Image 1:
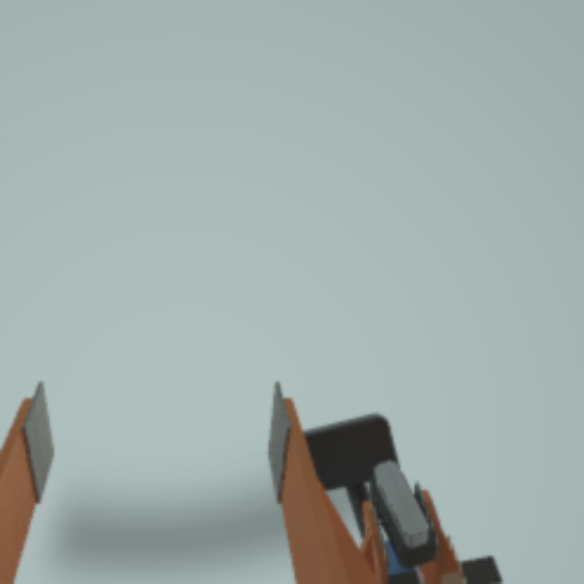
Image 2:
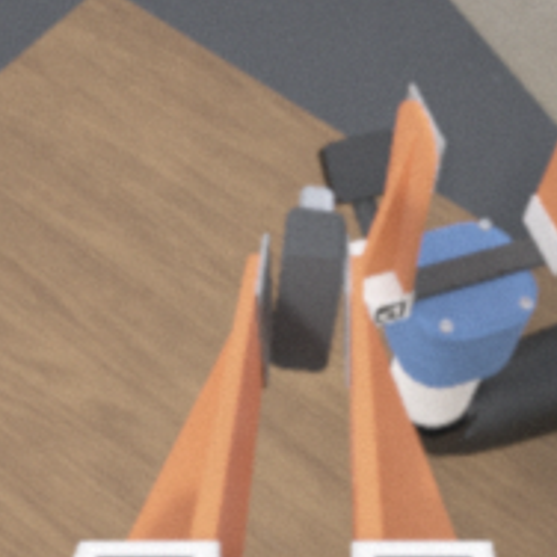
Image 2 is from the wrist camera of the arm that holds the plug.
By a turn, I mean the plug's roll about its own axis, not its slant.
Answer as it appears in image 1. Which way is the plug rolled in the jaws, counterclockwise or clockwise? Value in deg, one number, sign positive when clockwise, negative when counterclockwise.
-8

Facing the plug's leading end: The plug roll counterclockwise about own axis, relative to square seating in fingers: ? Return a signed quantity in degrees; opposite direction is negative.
8

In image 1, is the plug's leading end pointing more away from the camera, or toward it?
Toward

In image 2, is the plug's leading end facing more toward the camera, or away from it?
Away
